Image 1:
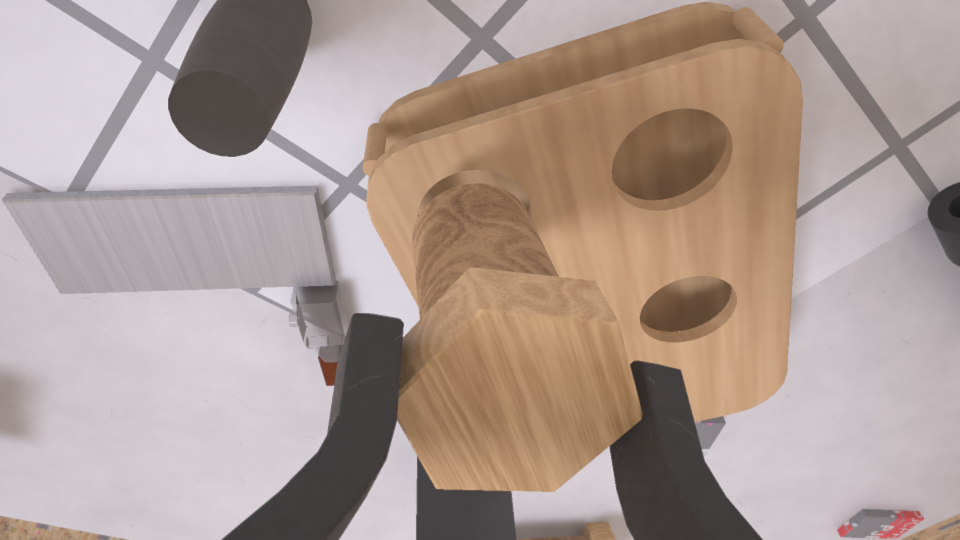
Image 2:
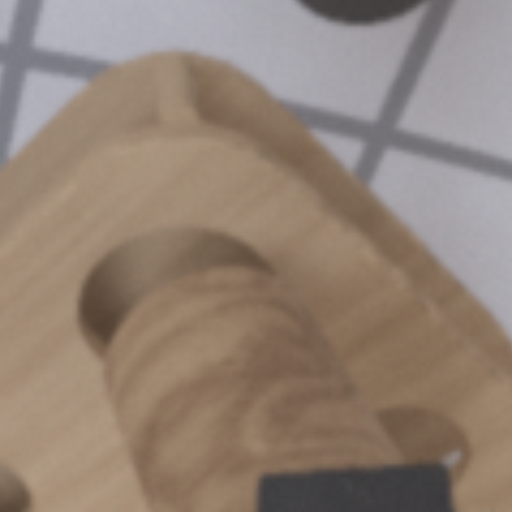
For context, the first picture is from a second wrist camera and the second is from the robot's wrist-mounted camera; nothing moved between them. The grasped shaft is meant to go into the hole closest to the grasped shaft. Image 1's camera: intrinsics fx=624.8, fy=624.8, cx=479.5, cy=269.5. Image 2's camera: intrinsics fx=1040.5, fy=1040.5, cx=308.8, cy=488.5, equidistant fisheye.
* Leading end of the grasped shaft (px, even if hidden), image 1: x=472, y=236
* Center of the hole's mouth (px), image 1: x=474, y=218
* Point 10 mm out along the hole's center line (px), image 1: x=477, y=243
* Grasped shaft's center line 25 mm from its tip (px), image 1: x=488, y=293
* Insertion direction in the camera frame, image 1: [-0.06, -0.68, 0.73]
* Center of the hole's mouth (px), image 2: x=180, y=311
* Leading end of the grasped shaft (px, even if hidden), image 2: x=206, y=349
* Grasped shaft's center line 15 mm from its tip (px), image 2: x=243, y=425
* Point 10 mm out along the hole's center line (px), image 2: x=184, y=358
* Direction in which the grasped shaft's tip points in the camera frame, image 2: [-0.36, -0.70, 0.61]
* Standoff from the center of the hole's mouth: 11.7 mm
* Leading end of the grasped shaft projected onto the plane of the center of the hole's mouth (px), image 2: x=200, y=294
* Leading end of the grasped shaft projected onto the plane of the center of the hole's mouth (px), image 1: x=469, y=206
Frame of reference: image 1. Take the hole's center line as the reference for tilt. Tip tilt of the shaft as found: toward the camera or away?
As found, the tip is tilted 12° away from the camera.
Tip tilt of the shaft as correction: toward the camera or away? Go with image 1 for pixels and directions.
As correction, the tip should be tilted 12° toward the camera.
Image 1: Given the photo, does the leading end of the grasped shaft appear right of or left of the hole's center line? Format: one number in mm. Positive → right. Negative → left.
-1.1
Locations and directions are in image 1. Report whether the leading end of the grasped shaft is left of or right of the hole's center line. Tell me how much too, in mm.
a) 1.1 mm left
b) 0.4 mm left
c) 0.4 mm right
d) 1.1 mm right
a
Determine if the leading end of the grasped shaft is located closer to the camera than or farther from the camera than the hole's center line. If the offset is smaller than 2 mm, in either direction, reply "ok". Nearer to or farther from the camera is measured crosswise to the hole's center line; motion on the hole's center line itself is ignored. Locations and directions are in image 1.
Closer
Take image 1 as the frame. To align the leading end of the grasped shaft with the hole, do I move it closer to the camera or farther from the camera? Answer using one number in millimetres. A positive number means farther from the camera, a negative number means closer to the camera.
3.9
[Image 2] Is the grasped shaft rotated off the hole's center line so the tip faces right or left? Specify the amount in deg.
13° left
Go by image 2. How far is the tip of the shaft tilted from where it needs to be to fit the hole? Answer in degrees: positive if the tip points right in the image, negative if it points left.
-13°
